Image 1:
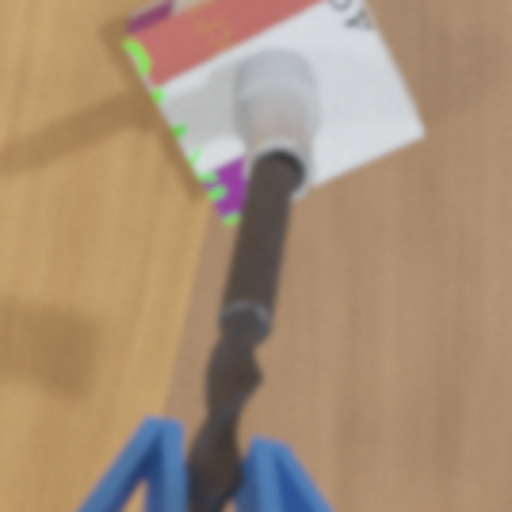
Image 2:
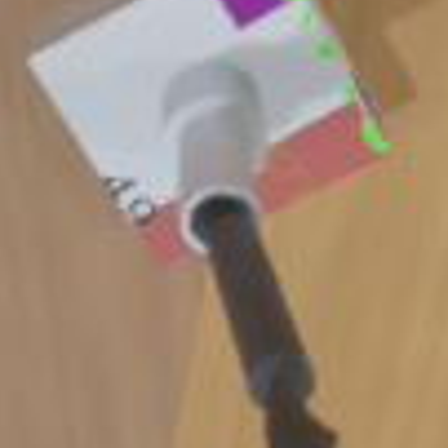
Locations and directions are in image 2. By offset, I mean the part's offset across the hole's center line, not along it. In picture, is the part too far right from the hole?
Yes
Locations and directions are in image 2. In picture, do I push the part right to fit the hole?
No
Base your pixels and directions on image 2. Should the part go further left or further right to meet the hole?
left
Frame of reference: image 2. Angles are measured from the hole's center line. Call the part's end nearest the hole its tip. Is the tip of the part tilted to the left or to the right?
The tip is tilted to the left.
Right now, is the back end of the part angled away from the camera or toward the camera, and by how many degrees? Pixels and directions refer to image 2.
Toward the camera, 4 degrees
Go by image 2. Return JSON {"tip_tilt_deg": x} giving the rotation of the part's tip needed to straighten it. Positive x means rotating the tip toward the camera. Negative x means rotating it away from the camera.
{"tip_tilt_deg": 4}
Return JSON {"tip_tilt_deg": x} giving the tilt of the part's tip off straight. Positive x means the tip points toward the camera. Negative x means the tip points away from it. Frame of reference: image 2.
{"tip_tilt_deg": -4}
